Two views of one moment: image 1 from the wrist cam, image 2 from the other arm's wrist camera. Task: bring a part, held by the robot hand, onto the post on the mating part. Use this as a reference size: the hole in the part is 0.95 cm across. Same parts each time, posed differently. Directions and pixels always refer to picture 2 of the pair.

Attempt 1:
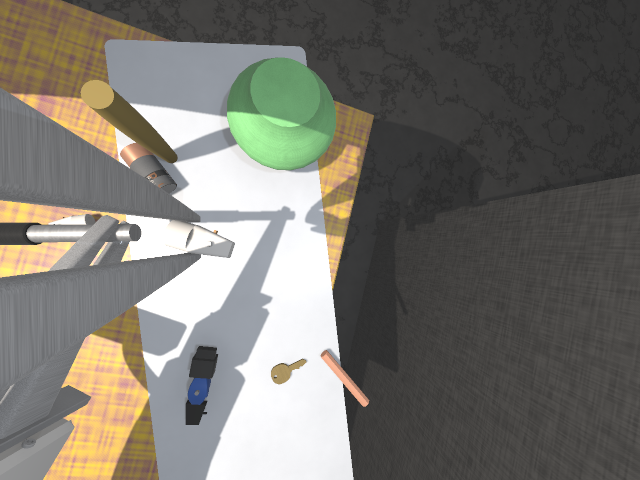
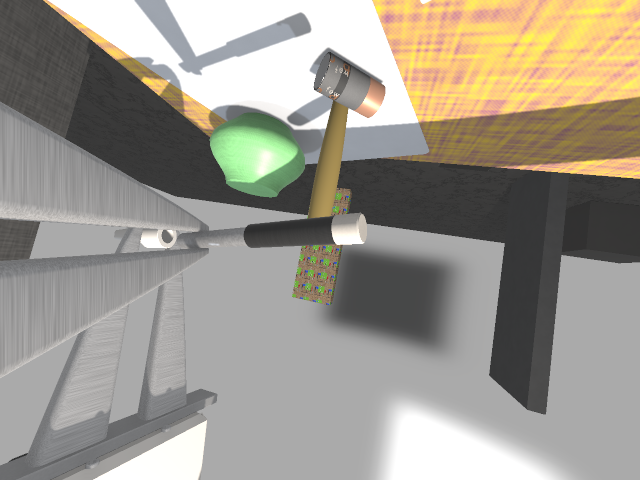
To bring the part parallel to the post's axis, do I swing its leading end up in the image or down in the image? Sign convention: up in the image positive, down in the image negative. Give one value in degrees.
5
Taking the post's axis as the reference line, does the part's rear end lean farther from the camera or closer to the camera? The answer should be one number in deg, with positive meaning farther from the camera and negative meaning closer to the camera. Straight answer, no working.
-17
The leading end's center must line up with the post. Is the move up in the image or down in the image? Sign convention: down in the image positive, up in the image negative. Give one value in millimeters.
4
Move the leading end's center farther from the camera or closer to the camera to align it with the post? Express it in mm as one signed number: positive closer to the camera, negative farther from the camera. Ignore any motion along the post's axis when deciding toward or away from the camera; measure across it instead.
1
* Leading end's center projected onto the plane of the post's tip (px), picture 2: (185, 233)
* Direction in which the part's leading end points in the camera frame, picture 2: [0.99, 0.01, -0.17]
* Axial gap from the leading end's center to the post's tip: 17 mm

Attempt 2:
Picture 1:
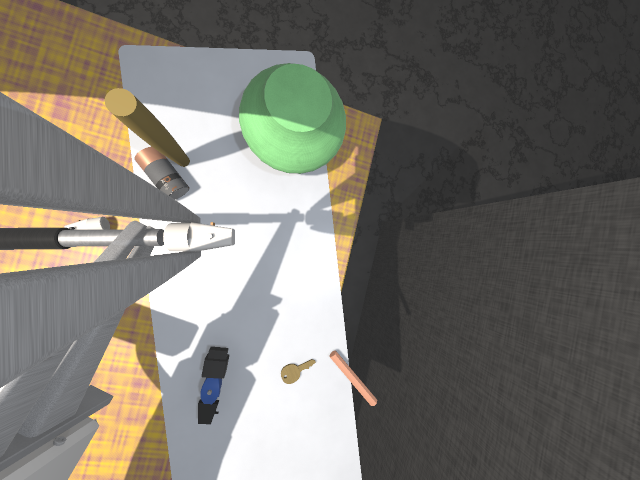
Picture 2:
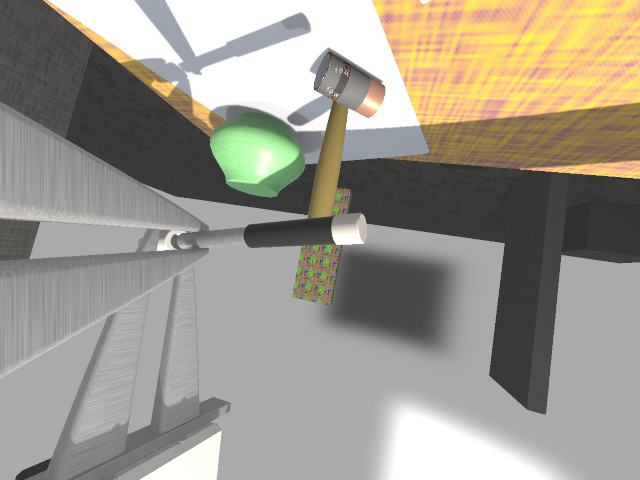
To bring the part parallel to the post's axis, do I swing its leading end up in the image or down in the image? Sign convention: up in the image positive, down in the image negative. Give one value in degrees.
0
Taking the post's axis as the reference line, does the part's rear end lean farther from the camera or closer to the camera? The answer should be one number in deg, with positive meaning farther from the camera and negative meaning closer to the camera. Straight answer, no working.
0
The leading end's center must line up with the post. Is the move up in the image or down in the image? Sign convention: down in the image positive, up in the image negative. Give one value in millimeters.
0
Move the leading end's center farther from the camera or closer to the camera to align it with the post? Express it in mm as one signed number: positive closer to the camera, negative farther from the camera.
0
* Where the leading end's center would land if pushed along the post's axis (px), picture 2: (184, 240)
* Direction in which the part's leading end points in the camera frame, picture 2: [0.89, -0.05, -0.45]
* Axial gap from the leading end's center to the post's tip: 5 mm

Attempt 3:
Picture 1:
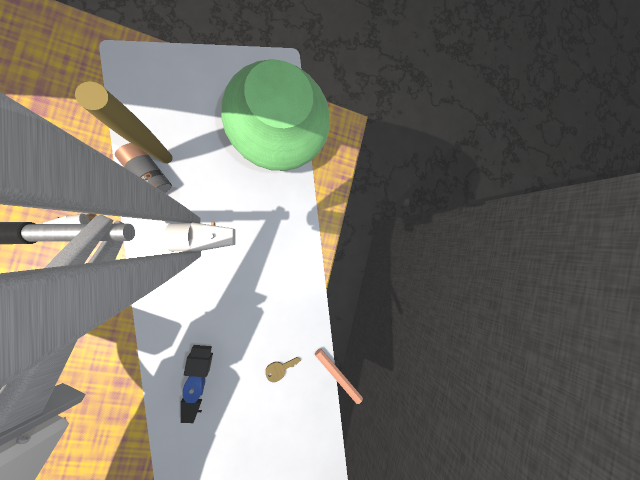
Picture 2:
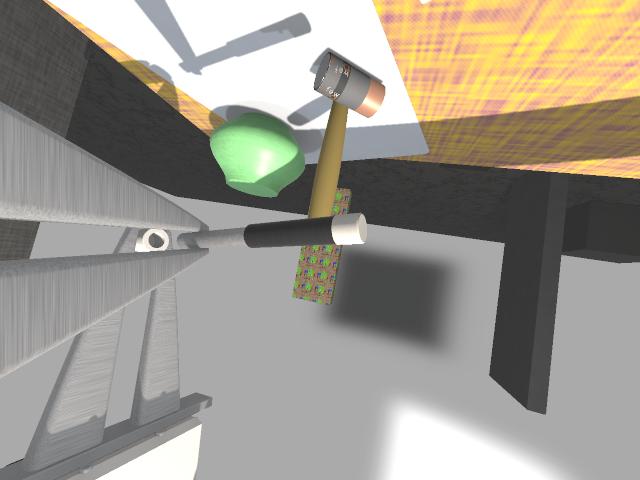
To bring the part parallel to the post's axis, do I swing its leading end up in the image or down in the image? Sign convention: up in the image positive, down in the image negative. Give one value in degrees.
1
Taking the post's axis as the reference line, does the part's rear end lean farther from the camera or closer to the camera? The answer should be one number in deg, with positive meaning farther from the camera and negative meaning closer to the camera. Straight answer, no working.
0
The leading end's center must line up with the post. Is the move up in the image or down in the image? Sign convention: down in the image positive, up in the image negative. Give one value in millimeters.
2
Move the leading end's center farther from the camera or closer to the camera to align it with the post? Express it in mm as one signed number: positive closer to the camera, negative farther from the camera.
-3
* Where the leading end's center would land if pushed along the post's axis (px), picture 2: (179, 238)
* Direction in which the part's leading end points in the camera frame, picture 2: [0.89, -0.03, -0.45]
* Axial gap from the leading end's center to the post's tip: 22 mm

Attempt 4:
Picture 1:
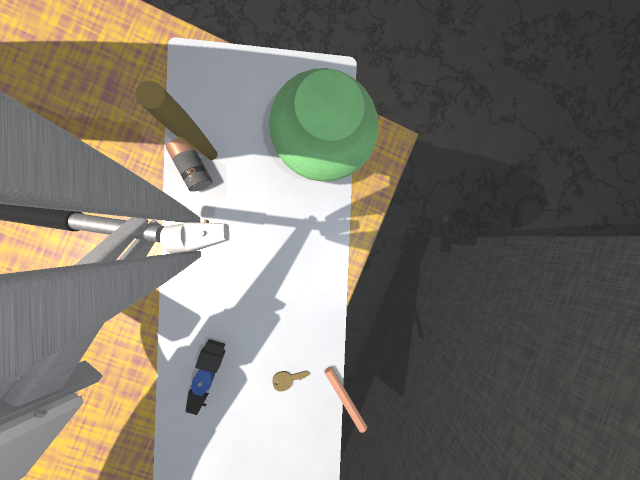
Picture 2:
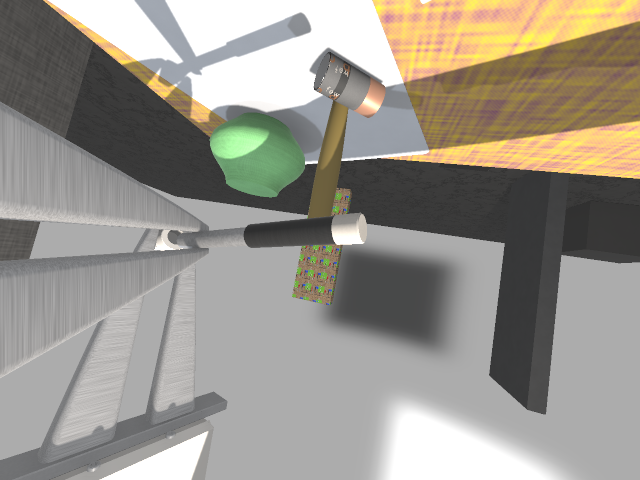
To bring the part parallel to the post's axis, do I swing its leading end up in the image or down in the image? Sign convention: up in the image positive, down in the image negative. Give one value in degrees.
-8
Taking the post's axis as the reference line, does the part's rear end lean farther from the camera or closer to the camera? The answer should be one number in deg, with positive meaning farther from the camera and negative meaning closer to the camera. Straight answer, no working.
14
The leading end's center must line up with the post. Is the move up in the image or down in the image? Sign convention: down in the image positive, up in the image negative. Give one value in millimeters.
3
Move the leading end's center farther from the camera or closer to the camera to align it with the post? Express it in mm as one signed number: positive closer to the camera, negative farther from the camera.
-2
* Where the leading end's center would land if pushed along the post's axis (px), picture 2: (180, 236)
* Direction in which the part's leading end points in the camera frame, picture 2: [0.74, -0.17, -0.65]
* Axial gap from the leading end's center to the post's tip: 4 mm
